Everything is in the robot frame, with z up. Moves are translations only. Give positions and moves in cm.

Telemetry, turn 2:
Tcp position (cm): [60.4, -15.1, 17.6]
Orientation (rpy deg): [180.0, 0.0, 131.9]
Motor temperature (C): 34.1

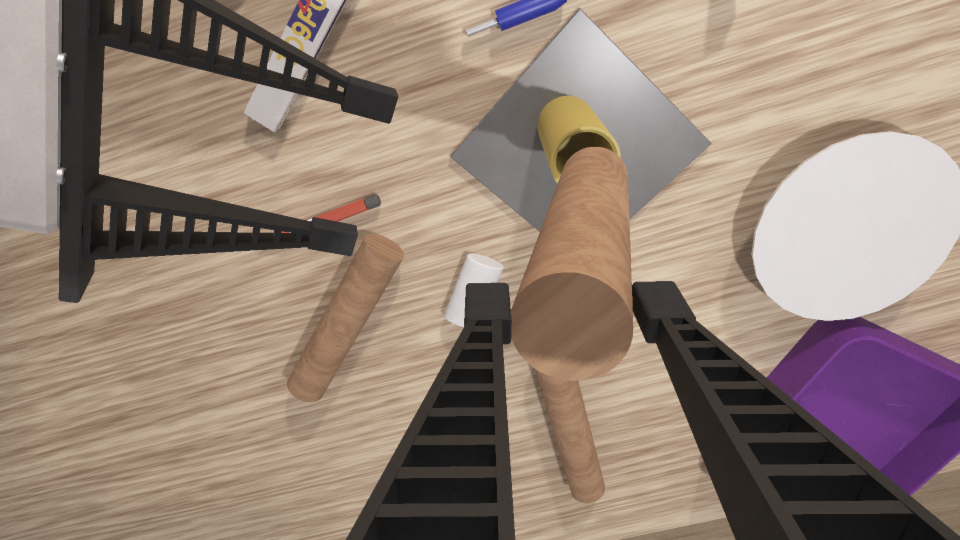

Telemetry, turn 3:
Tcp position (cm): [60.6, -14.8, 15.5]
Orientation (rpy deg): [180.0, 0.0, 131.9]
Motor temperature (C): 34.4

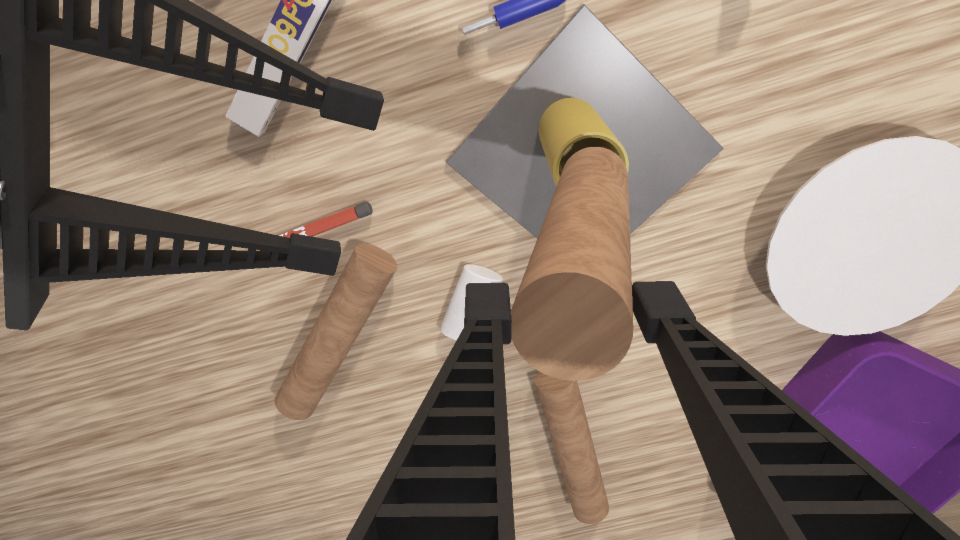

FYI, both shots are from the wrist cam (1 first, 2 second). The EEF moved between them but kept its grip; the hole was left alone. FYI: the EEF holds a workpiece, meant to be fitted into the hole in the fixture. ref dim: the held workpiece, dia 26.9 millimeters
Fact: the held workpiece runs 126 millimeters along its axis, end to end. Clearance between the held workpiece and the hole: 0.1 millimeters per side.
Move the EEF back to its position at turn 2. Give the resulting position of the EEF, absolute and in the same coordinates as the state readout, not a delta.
[60.4, -15.1, 17.6]

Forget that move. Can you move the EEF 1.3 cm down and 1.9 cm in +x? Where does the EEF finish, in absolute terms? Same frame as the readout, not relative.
[62.5, -14.8, 14.2]
